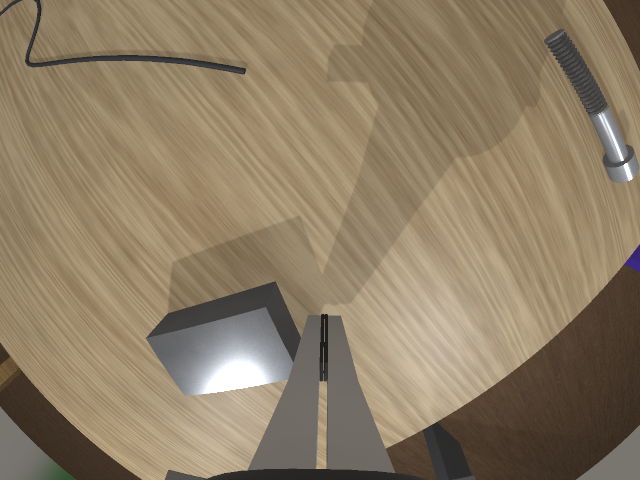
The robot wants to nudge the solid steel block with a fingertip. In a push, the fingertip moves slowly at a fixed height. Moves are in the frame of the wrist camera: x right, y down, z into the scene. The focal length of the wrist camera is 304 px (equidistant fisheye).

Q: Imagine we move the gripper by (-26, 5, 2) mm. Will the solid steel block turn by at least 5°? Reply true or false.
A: false

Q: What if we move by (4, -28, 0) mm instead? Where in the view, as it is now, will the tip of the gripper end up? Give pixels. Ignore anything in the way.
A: (333, 270)

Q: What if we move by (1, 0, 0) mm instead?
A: (325, 323)

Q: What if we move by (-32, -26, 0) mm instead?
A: (261, 273)

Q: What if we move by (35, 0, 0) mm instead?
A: (390, 322)
